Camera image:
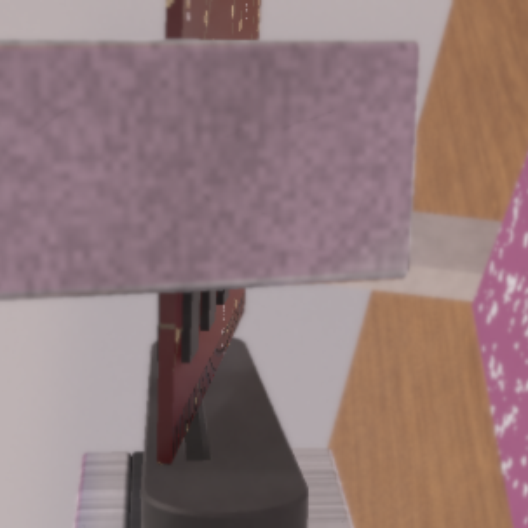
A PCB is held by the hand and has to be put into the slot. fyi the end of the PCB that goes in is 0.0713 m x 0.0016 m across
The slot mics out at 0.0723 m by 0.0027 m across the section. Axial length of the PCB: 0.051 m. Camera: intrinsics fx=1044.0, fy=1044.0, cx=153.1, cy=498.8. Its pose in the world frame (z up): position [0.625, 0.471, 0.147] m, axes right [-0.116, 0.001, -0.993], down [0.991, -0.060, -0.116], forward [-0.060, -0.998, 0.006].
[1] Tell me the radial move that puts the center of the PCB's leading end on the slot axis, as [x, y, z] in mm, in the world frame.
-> [-1.4, -4.6, 2.8]
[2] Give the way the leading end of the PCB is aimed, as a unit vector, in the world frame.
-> [0.89, -0.45, -0.09]
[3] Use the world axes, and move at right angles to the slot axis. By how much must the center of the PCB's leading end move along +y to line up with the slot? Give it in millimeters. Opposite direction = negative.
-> -4.6
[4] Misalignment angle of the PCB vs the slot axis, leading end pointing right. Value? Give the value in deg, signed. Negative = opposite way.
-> -2
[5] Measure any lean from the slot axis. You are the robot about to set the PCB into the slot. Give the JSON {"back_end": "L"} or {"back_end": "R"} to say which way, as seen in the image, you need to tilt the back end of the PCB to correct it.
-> {"back_end": "L"}
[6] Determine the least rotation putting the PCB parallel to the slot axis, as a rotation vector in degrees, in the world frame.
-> [2, 2, 5]
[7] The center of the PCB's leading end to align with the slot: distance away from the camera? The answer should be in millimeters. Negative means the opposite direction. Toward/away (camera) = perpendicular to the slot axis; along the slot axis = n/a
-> 4.8
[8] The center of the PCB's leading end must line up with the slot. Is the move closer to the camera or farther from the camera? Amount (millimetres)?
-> farther, 4.8 mm
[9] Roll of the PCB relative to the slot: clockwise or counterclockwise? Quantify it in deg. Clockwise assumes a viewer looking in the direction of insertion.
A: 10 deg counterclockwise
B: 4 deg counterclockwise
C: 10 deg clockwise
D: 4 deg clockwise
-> C
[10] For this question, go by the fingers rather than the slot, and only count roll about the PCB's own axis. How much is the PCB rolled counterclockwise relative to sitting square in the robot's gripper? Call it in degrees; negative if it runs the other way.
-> -25
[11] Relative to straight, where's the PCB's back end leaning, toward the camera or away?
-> It's leaning toward the camera.
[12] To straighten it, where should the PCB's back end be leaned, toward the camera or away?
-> It should be leaned away from the camera.
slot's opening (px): (190, 388)
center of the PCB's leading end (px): (210, 371)
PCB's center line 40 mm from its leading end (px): (223, 53)
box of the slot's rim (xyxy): [178, 344, 210, 459]
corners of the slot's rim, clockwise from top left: (178, 345), (193, 344), (210, 458), (186, 459)
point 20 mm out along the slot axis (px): (188, 244)
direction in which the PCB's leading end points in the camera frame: [-0.02, 0.92, 0.40]
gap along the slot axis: 3.4 mm
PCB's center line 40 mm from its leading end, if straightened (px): (208, 54)
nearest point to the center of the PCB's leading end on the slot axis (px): (190, 365)
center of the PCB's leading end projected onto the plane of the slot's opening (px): (210, 396)
